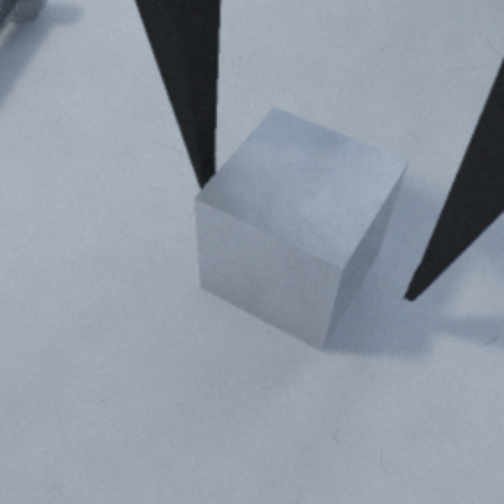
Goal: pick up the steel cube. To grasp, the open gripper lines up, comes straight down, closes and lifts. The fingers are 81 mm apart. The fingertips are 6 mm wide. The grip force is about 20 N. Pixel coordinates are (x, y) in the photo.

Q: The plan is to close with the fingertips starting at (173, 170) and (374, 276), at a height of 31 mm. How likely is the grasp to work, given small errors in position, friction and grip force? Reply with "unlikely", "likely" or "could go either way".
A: likely
